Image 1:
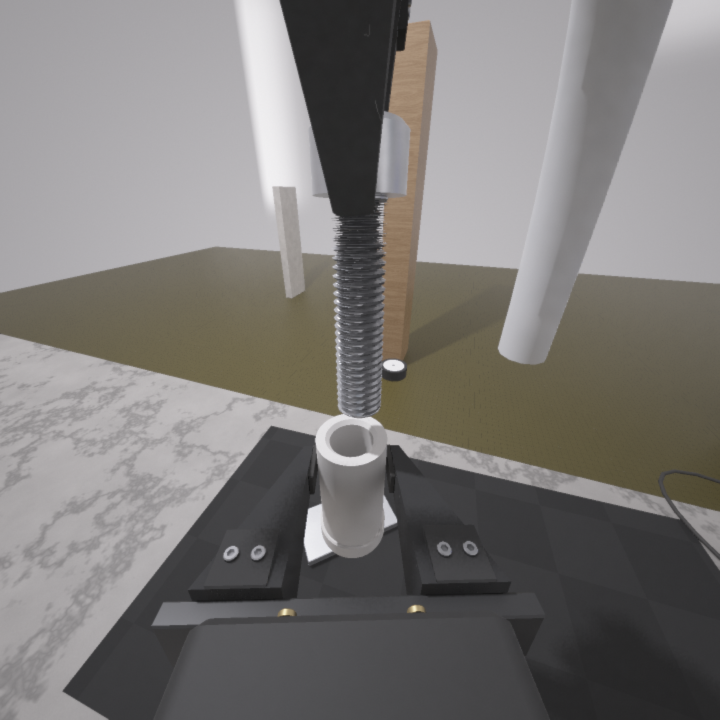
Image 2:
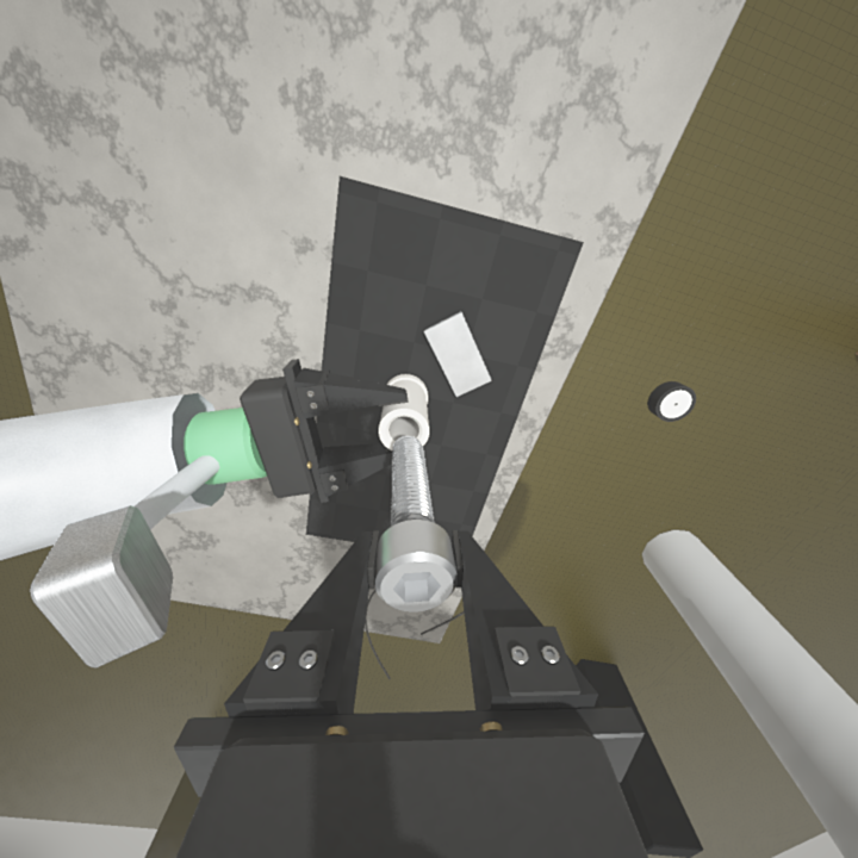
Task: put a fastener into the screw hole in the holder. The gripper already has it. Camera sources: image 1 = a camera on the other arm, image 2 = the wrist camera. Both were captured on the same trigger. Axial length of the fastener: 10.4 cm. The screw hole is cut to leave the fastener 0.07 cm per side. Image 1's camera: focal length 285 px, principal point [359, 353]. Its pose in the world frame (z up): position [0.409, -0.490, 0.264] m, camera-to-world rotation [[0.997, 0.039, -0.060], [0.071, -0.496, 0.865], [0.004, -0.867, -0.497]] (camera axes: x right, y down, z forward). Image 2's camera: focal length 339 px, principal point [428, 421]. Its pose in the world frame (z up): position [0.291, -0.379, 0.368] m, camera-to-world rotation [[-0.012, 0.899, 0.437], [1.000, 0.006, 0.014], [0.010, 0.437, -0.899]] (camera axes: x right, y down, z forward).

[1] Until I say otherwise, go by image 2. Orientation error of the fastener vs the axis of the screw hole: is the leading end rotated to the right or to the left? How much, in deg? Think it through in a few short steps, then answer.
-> Leading end at [407, 448]
50 mm back along its center line: [410, 497]
If it were straight, that would be at [406, 497]
The difference has a component of 4.6 px to the right
At about 1.95 px/mm, that's 4.6 / 1.95 = 2.4 mm
Its tail end leans asin(2.4 / 50) = 3° that way, so its leading end points to the left
=> Left, 3°
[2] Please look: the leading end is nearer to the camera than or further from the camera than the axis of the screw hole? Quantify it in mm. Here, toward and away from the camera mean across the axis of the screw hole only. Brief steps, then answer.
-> Image 2: leading end at [407, 448], screw hole at [404, 431]
Image 1: leading end at [359, 405], screw hole at [351, 436]
Let g be the gap along the axis, d the offset away from image 2's camera, and s the offset to the right in image 2
s ≈ 2.8 mm
In image 2 it looks 10.7 mm out along the axis: 0.46 g + 0.89 d - 0.01 s = 10.7
In image 1 it looks 13.5 mm out along the axis: 0.72 g - 0.11 d + 0.69 s = 13.5
Solving: g = 16.6 mm, d = 3.5 mm
=> Further, 3.5 mm
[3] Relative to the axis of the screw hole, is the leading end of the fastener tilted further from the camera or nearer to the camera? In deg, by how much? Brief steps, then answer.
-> Leading end at [407, 448]
50 mm back along its center line: [410, 497]
If it were straight, that would be at [406, 497]
The difference has a component of 0.7 px nearer to the camera
At about 1.57 px/mm, that's 0.7 / 1.57 = 0.4 mm
Its tail end leans asin(0.4 / 50) = 0° that way
=> 0°
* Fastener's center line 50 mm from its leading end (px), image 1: [359, 298]
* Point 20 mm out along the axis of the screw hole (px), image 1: [351, 403]
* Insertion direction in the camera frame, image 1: [0.00, 0.88, 0.47]
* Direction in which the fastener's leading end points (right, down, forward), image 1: [0.00, 0.90, 0.43]
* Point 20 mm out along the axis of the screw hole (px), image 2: [403, 446]
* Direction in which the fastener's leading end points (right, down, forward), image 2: [-0.09, -0.43, 0.90]
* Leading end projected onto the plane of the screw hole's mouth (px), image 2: [407, 436]
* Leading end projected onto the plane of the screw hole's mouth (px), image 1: [359, 433]
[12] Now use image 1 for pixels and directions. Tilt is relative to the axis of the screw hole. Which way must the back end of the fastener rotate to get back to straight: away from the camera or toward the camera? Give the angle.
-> Toward the camera, 3°
